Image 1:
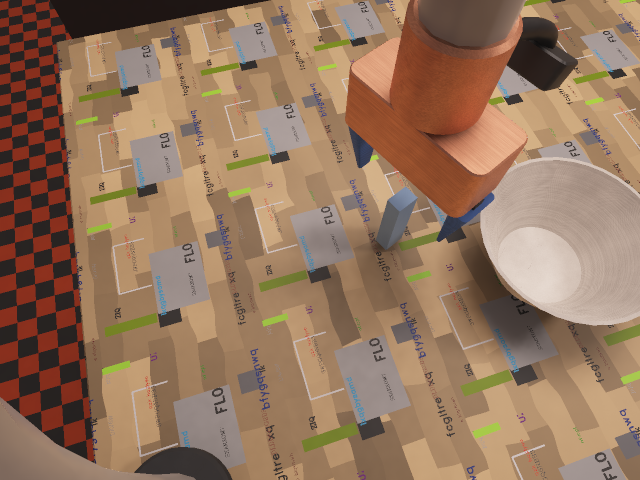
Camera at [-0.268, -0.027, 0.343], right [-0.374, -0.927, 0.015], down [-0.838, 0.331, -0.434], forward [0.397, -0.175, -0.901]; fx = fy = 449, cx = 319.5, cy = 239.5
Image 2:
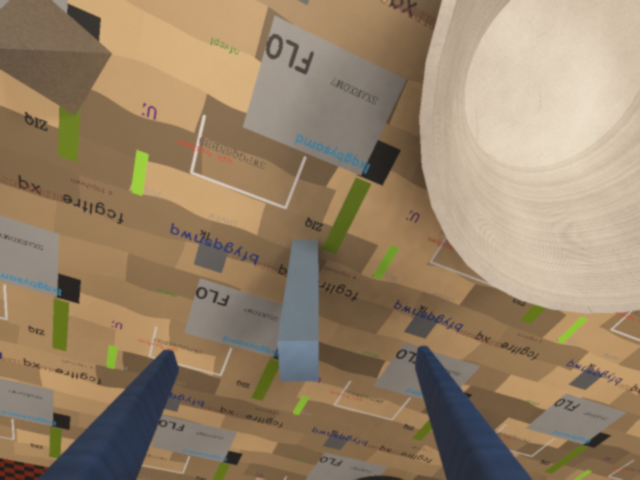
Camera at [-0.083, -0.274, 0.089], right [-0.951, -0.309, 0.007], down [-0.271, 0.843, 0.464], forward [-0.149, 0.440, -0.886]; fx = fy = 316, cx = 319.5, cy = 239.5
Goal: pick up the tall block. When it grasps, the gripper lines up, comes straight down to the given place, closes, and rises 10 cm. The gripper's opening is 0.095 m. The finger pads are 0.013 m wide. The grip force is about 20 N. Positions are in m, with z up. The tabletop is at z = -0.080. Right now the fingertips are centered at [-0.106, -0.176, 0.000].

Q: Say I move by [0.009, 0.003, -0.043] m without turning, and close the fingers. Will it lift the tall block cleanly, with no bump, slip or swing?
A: Yes.
